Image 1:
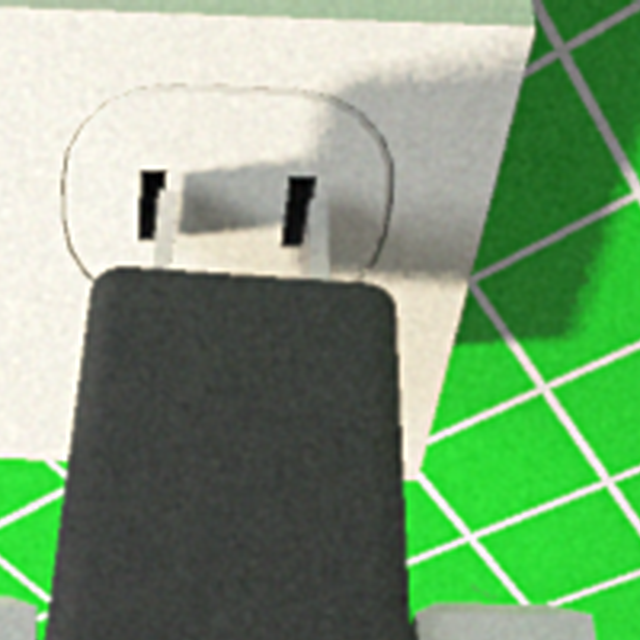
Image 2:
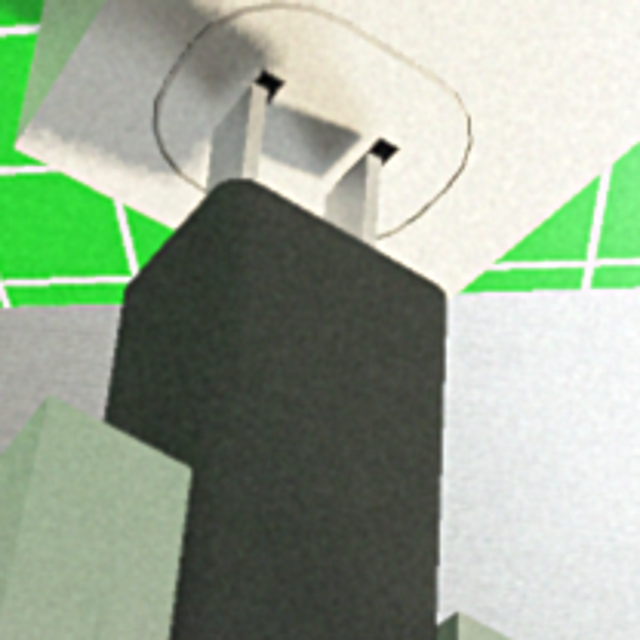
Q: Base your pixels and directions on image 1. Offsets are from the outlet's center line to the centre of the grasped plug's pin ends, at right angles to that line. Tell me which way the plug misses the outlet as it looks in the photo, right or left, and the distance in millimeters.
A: Right, 1.4 millimeters

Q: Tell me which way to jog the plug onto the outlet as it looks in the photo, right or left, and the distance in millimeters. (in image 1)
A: Left, 1.4 millimeters

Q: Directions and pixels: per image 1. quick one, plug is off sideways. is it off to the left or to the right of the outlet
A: to the right
